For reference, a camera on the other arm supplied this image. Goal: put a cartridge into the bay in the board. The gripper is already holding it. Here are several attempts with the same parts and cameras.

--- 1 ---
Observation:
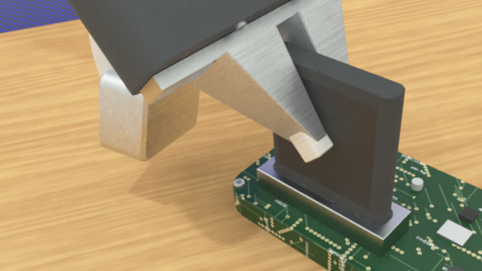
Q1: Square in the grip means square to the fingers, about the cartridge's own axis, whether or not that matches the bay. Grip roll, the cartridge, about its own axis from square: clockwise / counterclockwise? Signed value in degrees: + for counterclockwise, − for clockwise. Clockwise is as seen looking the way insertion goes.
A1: 0
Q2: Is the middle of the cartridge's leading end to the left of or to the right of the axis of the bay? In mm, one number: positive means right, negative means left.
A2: 0.0

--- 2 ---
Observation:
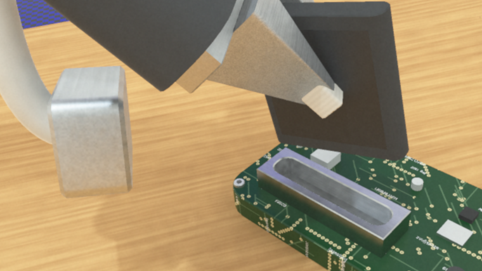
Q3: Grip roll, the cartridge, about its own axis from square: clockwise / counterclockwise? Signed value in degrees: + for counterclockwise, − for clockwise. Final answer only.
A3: -25
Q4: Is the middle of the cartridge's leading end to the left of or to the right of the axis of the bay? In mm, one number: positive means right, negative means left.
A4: +3.4
